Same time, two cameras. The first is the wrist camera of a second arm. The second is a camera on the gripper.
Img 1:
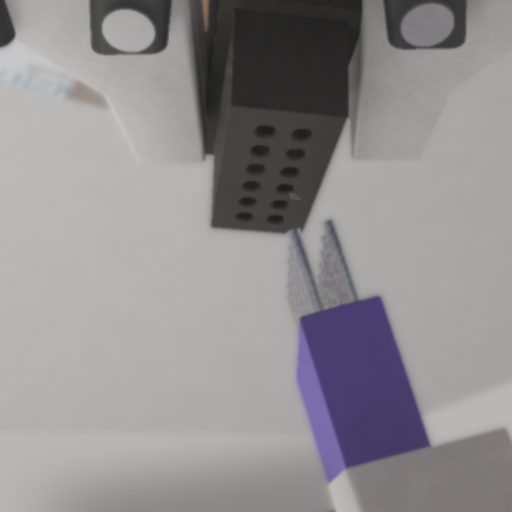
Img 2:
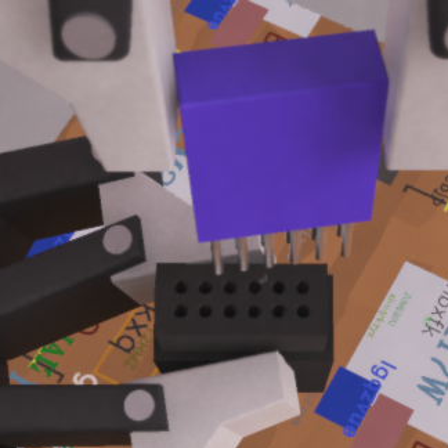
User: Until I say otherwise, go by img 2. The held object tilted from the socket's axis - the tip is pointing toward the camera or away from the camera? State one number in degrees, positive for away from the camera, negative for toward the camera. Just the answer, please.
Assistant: -18
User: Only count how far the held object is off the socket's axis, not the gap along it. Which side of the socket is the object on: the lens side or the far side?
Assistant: the far side
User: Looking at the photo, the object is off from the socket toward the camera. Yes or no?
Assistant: No
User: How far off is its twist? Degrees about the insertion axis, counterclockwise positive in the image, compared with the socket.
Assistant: +9
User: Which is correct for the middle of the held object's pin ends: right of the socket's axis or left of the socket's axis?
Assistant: Right
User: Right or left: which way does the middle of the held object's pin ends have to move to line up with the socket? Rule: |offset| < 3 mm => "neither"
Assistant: Left
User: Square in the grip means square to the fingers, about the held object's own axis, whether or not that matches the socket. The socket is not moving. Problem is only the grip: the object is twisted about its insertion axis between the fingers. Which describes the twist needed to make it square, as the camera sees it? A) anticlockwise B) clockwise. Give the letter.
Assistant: B
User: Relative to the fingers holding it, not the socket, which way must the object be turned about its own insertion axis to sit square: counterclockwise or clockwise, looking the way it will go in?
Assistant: Clockwise
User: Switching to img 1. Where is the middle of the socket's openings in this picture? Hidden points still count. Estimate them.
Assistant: [271, 179]
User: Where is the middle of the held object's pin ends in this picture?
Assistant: [308, 260]
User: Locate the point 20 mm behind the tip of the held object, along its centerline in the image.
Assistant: [363, 436]
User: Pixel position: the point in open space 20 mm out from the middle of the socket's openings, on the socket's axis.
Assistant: [265, 365]
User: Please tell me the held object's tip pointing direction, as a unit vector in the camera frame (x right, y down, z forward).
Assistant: [-0.28, -0.94, 0.22]
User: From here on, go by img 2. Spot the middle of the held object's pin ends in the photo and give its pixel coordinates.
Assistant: [280, 251]
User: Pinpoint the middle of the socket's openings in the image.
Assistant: [241, 299]
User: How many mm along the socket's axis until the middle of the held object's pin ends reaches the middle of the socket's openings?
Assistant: 6.2 mm
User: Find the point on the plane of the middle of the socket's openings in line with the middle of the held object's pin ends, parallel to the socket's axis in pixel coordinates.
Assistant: [279, 265]
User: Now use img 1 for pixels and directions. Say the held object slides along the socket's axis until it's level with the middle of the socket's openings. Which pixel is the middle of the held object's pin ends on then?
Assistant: [308, 208]
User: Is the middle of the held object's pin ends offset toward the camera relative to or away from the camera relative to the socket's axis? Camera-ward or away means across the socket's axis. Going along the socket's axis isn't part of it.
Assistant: Away
